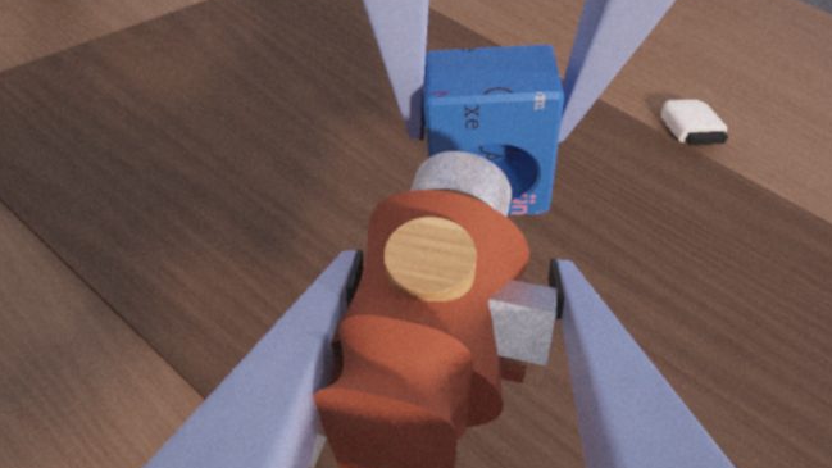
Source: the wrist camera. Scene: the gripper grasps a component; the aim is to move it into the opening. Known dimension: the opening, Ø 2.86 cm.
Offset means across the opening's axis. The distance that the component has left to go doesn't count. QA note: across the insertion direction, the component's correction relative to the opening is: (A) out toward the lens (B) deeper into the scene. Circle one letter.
B
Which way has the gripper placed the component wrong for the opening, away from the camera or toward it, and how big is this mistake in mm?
Toward the camera, 22.0 mm.
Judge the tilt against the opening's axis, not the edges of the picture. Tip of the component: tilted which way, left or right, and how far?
14.2° to the right
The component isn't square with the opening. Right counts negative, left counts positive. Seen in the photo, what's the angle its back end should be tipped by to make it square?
-14.2°
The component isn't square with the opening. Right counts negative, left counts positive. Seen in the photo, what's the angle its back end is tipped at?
14.2°
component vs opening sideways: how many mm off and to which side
8.6 mm, left
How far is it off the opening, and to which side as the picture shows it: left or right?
8.6 mm to the left
